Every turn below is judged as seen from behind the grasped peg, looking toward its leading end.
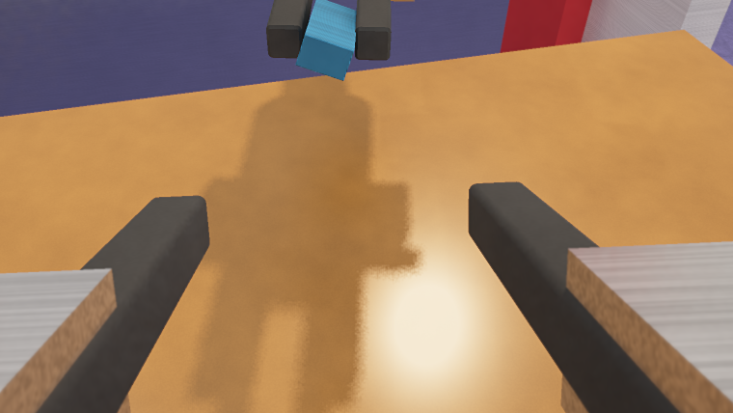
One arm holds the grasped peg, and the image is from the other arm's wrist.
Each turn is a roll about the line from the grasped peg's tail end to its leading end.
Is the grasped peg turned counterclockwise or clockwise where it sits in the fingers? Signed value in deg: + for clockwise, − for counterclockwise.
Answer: -18
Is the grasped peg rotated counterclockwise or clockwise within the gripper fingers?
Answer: Counterclockwise
